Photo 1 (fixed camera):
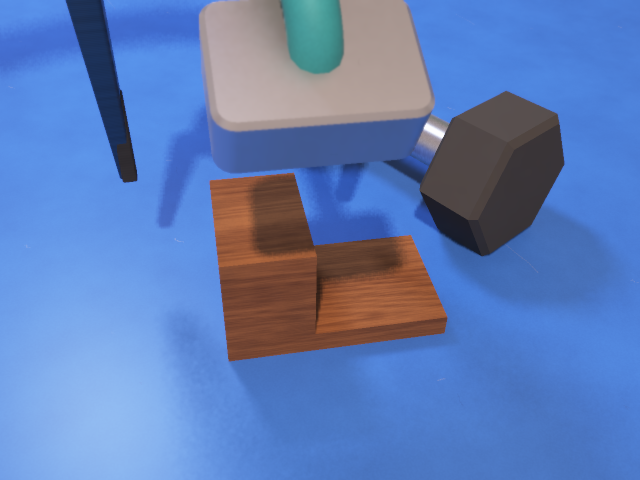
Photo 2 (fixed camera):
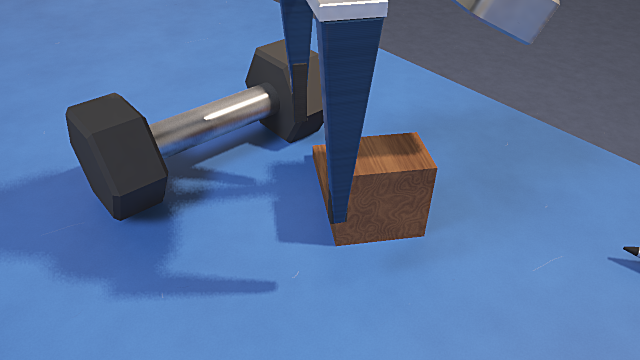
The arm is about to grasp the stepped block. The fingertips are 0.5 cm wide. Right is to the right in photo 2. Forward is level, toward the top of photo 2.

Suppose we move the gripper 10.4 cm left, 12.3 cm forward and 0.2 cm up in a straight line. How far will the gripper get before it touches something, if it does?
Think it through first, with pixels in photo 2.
Path of the gripper's tip: (316, 163) to (176, 61)
Height above the table: 5.3 cm to 5.4 cm
Nothing is in the way.
Answer: All the way
